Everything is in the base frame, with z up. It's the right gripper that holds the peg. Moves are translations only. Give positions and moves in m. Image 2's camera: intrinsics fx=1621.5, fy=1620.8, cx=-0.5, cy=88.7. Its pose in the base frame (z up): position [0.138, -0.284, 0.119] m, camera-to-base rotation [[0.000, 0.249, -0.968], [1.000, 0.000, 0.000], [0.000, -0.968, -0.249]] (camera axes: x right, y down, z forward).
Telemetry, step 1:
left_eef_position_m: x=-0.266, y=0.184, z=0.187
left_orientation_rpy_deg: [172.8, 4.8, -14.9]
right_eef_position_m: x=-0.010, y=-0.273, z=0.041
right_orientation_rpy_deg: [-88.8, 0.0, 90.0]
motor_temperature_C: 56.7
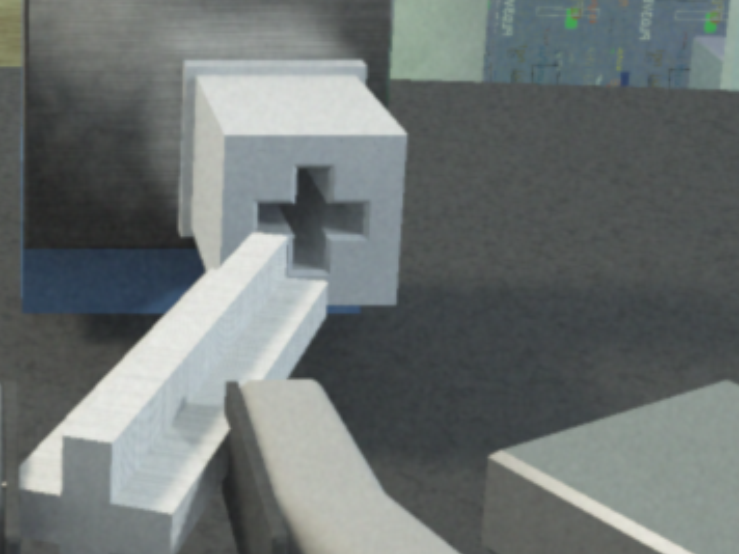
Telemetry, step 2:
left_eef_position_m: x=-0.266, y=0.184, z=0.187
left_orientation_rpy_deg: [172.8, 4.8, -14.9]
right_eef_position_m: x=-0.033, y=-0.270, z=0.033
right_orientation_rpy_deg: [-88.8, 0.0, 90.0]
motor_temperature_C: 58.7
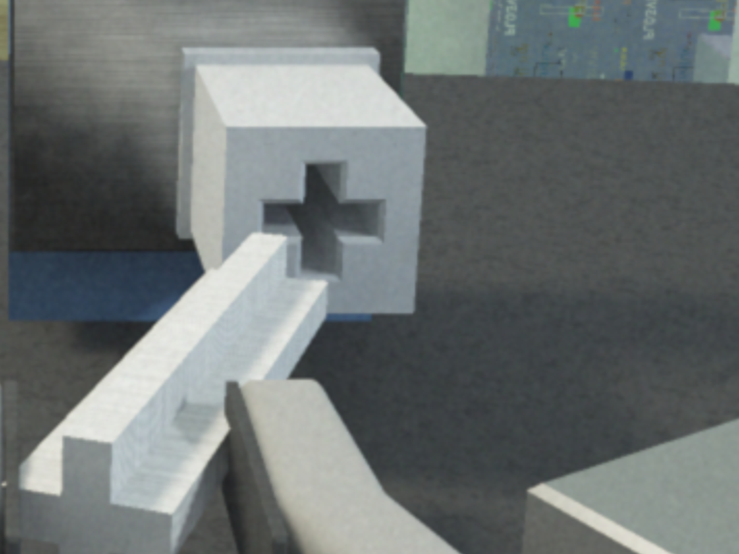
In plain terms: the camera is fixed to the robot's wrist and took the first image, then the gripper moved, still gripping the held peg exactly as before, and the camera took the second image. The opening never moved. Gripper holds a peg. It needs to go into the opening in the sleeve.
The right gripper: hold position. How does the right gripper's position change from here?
x=0.000, y=0.000, z=0.000
